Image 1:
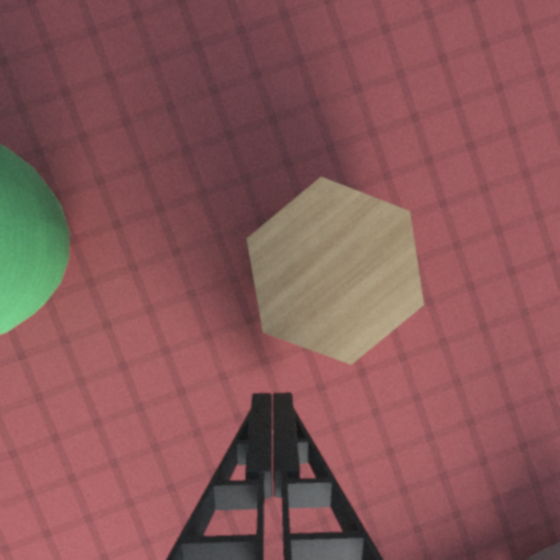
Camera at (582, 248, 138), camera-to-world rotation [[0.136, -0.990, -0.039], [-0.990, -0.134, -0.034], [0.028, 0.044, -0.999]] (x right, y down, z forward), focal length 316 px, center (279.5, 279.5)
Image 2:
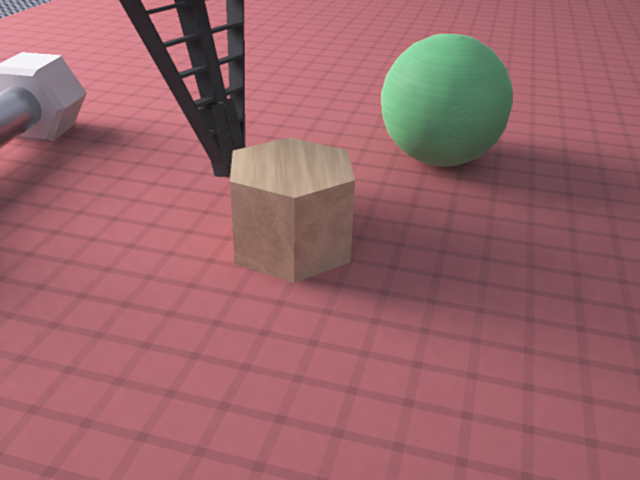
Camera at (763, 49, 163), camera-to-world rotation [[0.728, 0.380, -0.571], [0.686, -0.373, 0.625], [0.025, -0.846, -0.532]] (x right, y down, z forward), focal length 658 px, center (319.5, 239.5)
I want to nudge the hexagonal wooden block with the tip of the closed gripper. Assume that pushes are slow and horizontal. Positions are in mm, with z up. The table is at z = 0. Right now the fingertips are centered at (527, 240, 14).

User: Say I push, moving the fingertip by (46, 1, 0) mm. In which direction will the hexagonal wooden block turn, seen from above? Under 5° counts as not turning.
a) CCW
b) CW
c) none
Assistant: b
